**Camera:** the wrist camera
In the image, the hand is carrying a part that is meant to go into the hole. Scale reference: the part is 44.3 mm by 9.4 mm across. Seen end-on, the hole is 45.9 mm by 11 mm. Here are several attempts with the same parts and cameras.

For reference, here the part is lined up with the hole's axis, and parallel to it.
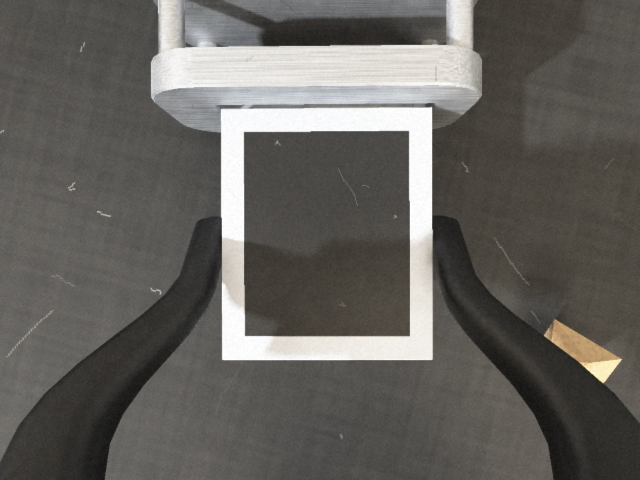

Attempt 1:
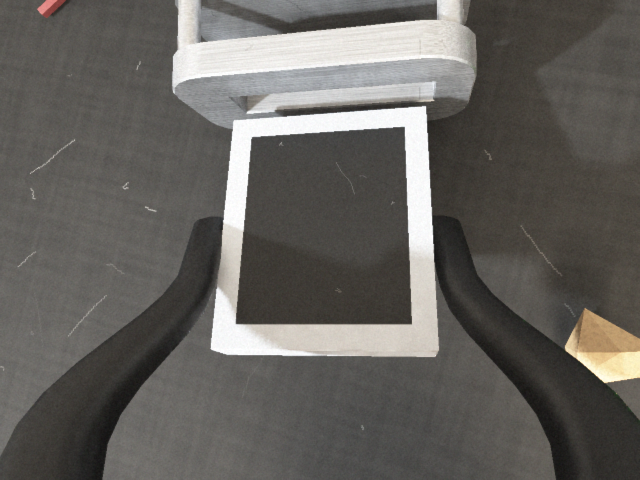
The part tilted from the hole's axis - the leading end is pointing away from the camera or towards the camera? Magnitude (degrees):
away, 15.4°
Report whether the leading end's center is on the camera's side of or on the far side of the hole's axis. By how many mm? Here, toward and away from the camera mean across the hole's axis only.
far side, 2.5 mm
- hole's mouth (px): (332, 99)
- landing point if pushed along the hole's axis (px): (329, 102)

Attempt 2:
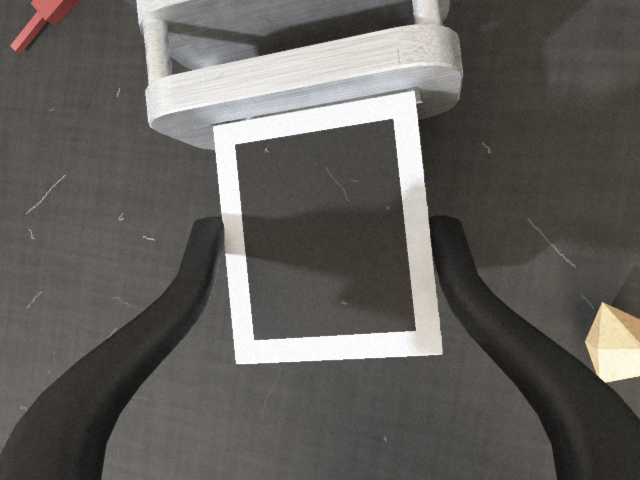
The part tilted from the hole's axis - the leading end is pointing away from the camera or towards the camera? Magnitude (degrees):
towards, 0.1°
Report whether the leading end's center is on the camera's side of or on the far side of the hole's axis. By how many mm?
camera's side, 0.4 mm
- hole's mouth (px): (315, 113)
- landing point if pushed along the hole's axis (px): (313, 113)
